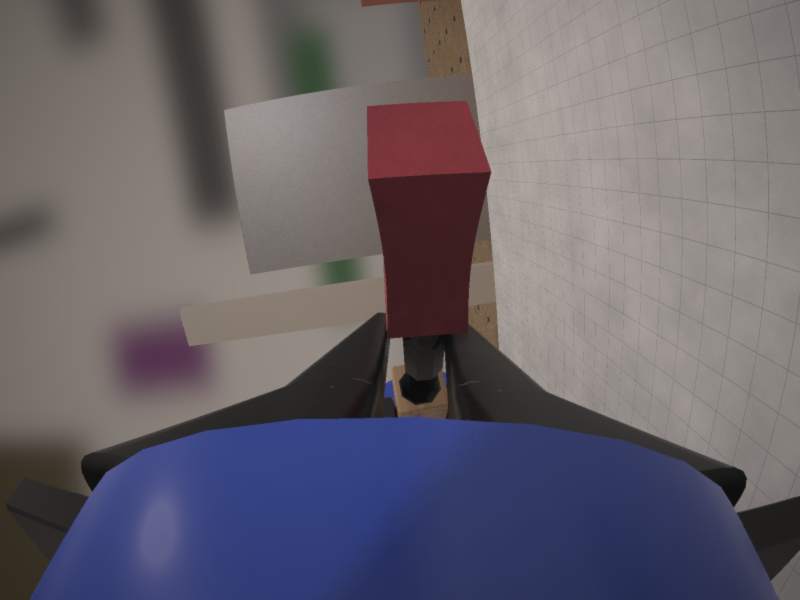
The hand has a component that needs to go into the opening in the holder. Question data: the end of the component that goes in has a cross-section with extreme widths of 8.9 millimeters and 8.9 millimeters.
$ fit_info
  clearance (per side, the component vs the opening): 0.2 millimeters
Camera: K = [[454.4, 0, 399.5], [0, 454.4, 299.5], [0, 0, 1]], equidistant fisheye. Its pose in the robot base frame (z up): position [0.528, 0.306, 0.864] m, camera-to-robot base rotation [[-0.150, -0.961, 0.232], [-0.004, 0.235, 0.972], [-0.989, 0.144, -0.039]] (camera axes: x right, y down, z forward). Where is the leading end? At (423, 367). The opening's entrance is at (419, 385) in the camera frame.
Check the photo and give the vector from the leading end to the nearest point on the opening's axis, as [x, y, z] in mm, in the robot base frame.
[-1.1, -0.3, 0.9]
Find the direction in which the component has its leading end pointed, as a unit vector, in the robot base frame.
[-0.38, 0.93, 0.01]
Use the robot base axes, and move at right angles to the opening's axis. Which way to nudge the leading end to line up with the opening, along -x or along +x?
-x
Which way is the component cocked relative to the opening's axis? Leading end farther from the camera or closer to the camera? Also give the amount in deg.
Closer, 5 degrees
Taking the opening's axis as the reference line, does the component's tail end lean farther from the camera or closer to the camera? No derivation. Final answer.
Farther
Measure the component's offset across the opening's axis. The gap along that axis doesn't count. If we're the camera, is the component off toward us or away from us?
away from us
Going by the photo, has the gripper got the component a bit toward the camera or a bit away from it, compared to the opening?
A bit away from the camera, 1.3 mm.
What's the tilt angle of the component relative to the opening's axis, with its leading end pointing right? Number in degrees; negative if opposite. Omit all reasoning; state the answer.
1
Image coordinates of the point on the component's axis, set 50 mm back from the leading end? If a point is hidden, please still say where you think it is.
(423, 214)
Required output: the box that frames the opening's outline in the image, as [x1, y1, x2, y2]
[401, 367, 438, 402]
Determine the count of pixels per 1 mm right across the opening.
3.9
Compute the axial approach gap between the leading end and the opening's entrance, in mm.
9.3 mm
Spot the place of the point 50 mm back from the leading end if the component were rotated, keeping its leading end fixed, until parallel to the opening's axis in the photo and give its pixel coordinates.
(428, 238)
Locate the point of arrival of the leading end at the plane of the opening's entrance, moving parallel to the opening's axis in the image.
(422, 380)
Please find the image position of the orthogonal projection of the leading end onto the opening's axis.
(420, 372)
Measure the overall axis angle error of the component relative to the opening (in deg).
5 degrees
